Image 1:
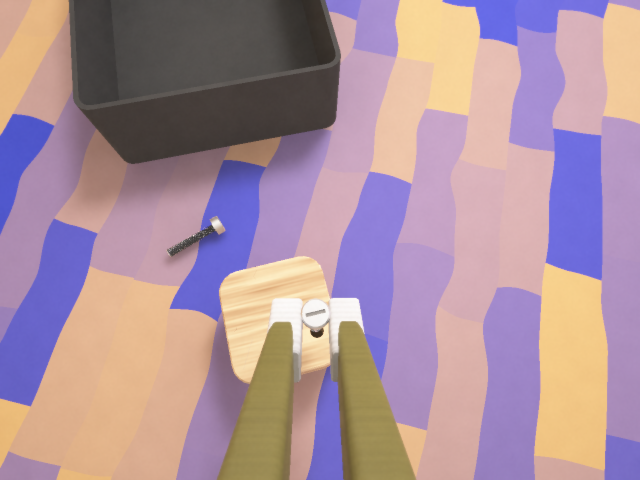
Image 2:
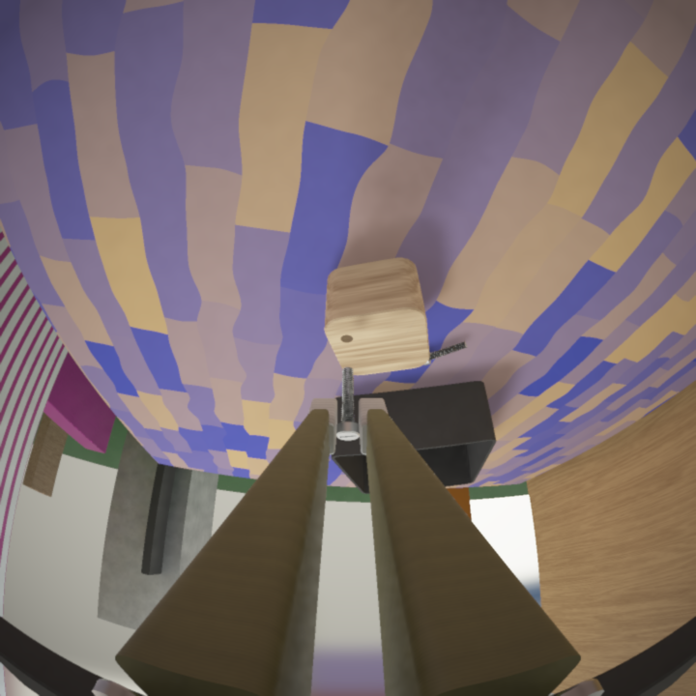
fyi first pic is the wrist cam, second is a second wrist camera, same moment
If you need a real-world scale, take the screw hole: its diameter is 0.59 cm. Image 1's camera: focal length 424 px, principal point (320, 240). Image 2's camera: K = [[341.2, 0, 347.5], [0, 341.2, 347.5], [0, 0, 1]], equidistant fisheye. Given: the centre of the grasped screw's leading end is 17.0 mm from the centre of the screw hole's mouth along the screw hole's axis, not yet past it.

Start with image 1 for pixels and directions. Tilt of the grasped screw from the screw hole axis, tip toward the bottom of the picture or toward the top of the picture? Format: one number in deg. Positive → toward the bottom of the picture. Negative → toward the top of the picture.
0
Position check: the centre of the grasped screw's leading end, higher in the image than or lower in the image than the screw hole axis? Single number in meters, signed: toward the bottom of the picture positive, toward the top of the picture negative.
0.0000
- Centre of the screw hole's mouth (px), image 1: (316, 330)
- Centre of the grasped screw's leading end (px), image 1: (315, 325)
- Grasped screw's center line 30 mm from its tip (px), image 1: (315, 313)
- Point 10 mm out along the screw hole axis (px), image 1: (317, 328)
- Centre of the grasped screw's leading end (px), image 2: (347, 369)
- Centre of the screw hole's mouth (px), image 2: (346, 338)
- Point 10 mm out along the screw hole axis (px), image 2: (346, 356)
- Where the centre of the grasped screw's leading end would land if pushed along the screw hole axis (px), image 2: (347, 338)
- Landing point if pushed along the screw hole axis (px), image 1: (315, 330)
